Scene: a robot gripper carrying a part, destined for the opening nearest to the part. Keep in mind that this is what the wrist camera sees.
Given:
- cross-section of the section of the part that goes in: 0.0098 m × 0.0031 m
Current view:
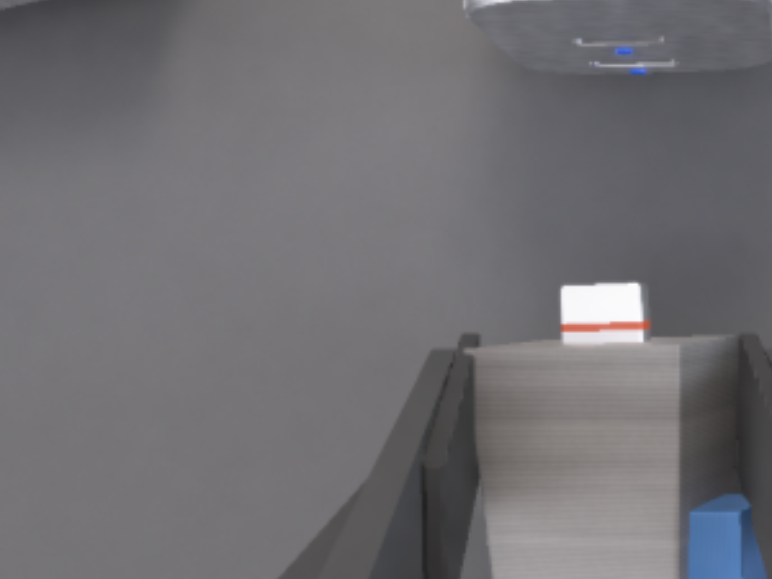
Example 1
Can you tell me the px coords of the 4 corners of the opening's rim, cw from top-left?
(571, 39), (661, 37), (664, 43), (576, 46)
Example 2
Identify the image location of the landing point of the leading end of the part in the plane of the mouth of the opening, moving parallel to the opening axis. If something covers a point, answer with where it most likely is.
(603, 39)
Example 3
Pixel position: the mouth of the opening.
(618, 41)
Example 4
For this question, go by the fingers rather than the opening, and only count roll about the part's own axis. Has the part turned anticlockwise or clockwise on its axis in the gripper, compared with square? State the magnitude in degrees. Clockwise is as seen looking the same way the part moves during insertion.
23 degrees anticlockwise
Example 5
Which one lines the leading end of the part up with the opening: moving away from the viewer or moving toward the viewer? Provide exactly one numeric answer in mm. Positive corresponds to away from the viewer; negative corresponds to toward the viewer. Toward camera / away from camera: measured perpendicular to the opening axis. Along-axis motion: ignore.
1.0
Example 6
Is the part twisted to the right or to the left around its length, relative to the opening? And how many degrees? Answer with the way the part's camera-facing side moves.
14 degrees left
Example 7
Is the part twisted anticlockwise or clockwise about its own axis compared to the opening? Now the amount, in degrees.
14 degrees anticlockwise
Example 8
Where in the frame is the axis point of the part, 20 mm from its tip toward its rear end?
(611, 466)
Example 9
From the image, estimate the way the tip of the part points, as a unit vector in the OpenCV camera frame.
[-0.04, -1.00, 0.09]
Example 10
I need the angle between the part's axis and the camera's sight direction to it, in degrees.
90
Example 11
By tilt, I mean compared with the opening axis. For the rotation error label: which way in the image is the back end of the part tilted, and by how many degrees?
Right, 2°
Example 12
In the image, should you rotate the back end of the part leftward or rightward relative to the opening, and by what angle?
Leftward, 2°
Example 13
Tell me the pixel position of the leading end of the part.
(603, 284)
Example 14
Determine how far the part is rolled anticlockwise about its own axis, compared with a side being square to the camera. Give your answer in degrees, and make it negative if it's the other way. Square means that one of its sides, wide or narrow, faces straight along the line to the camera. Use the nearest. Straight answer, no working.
22
